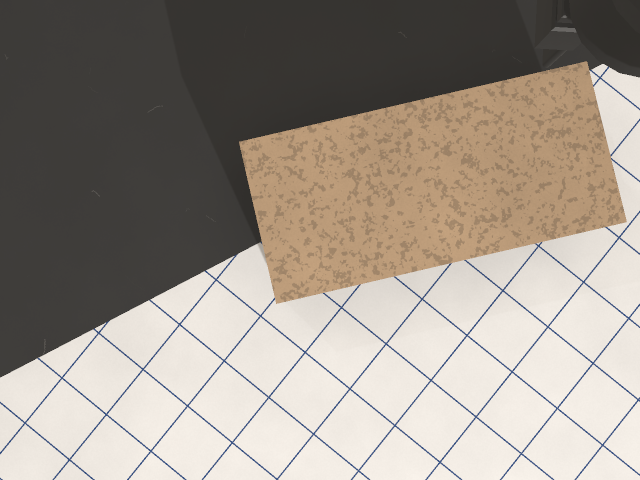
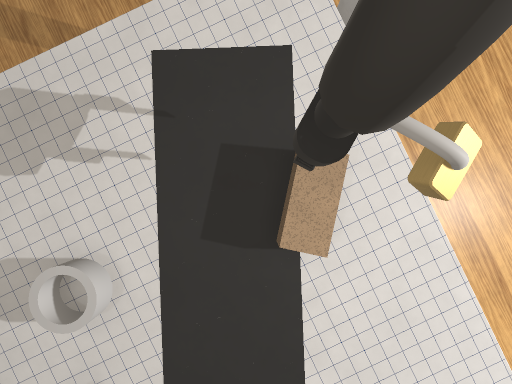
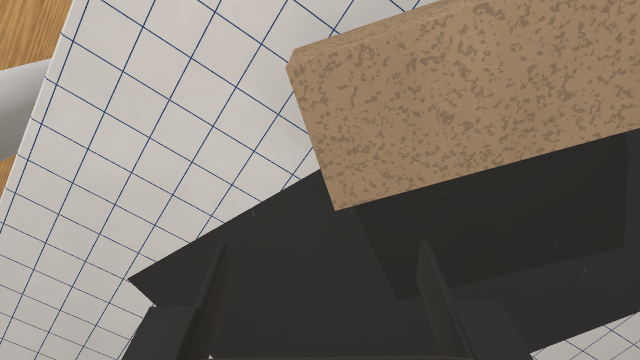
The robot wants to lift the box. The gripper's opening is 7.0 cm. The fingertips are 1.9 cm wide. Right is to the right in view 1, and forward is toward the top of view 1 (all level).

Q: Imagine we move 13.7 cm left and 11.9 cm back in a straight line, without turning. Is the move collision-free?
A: Yes.
